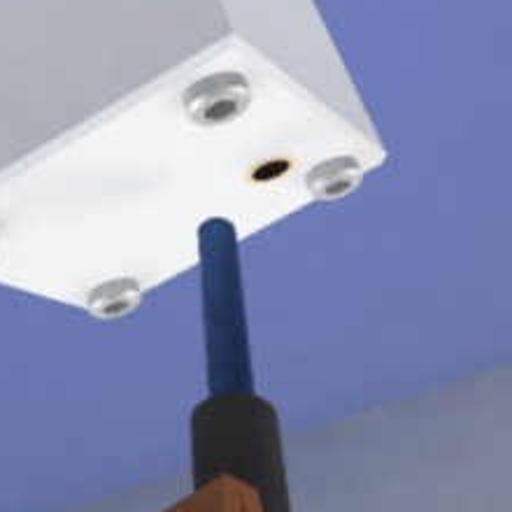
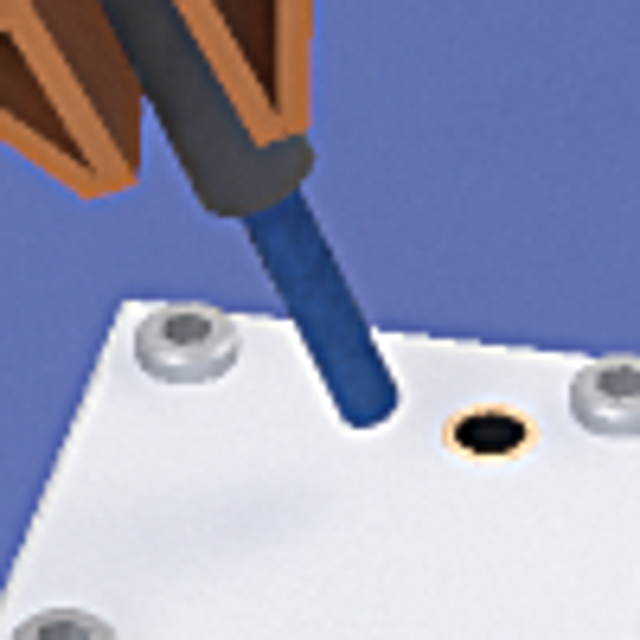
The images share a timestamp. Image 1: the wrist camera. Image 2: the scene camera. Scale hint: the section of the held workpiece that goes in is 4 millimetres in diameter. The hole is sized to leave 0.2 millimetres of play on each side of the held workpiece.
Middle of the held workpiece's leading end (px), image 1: (216, 225)
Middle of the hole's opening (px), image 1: (271, 170)
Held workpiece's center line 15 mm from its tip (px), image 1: (230, 381)
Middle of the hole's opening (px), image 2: (490, 433)
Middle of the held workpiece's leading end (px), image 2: (374, 413)
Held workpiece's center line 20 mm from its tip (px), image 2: (243, 149)
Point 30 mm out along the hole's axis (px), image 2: (482, 16)
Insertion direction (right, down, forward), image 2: [-0.04, 0.70, 0.72]
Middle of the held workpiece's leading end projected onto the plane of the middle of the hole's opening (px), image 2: (376, 477)
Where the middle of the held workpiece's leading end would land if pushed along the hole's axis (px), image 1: (201, 179)
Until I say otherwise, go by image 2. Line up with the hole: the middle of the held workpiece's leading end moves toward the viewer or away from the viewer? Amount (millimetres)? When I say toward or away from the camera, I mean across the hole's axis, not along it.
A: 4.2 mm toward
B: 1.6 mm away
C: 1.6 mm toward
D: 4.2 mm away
D
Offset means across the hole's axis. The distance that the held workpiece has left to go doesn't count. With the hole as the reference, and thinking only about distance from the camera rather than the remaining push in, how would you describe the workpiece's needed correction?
Further from the camera
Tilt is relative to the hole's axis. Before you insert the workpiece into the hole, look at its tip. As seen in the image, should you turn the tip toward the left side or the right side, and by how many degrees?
The left side, 21 degrees
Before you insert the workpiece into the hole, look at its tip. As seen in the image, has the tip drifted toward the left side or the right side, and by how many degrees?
The right side, 21 degrees
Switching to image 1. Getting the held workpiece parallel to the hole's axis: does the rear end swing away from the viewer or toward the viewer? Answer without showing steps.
Away
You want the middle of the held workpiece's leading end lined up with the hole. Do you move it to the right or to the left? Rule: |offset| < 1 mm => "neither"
Right
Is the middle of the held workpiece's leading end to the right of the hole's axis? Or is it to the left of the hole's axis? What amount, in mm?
7.3 mm left
